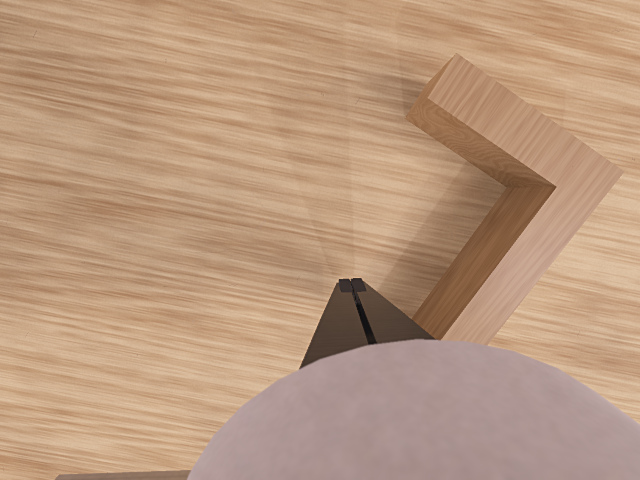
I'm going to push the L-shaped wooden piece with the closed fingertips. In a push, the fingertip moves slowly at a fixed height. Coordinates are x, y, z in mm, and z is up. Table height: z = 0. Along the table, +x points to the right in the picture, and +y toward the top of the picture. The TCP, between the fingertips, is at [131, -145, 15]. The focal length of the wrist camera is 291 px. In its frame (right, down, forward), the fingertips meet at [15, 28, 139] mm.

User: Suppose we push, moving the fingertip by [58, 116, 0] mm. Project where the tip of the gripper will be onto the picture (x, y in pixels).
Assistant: [497, 29]

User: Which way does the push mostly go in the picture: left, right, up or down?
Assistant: up

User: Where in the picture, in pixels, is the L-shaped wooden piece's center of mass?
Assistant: [477, 245]

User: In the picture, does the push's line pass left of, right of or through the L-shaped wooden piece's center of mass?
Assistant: Left of it

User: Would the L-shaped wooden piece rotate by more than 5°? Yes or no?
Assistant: Yes
